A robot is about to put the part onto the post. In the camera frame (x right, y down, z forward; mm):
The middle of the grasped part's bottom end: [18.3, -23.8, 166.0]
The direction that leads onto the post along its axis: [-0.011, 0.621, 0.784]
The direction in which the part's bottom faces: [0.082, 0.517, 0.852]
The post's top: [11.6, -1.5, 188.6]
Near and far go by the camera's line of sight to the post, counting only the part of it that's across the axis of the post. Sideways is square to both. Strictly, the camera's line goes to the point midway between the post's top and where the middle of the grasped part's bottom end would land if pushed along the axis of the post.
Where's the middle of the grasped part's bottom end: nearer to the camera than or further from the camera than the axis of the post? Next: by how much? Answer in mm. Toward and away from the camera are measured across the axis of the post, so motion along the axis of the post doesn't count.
4.2 mm further
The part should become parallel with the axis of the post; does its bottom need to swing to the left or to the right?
Left
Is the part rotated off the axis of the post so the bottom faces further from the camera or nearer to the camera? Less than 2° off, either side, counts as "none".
Further
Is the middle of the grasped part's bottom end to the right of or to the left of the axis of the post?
Right
